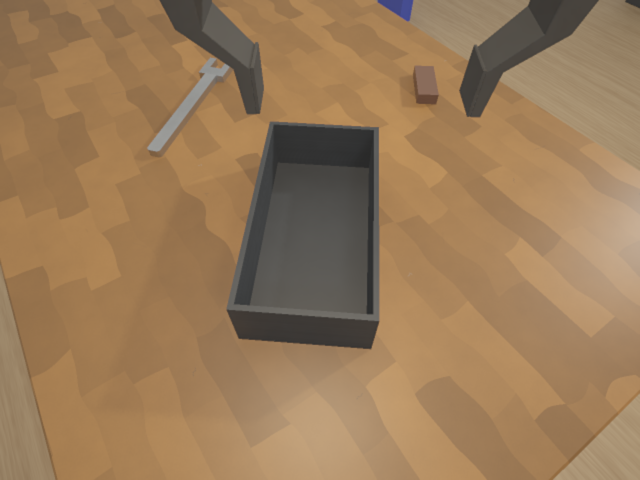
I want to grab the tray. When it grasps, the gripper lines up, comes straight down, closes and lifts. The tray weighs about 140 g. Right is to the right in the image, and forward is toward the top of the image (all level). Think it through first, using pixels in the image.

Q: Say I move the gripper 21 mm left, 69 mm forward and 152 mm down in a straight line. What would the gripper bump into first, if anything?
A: Path of the gripper's tip: [362, 102] to [314, 209]
Height above the table: 181 mm to 29 mm
After 146 mm, a finger hits the tray at [374, 210].
Answer: The tray
